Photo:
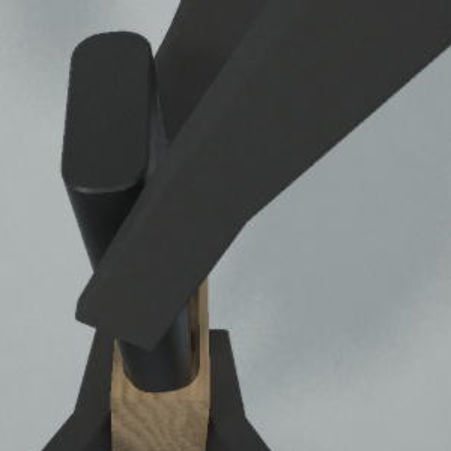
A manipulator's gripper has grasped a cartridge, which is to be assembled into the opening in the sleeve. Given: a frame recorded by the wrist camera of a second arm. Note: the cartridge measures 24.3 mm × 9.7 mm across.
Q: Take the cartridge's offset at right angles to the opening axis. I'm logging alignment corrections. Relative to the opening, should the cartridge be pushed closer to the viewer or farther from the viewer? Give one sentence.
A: It should be pushed farther from the viewer.
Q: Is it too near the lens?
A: Yes
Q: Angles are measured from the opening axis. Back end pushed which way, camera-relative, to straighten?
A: Away from the camera.
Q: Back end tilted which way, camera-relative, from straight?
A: Toward the camera.
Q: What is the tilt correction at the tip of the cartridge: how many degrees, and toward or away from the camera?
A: 11° toward the camera
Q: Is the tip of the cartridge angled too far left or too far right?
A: Too far right
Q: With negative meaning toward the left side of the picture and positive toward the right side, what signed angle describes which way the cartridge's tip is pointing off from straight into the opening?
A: +8°
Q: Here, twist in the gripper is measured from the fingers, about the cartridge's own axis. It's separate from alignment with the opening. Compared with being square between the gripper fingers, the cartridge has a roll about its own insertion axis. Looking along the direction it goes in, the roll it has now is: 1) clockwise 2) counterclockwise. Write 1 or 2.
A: 1
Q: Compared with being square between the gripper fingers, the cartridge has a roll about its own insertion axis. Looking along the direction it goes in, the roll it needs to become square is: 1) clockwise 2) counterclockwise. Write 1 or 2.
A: 2
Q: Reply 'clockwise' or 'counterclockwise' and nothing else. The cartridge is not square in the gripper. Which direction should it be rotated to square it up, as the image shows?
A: counterclockwise
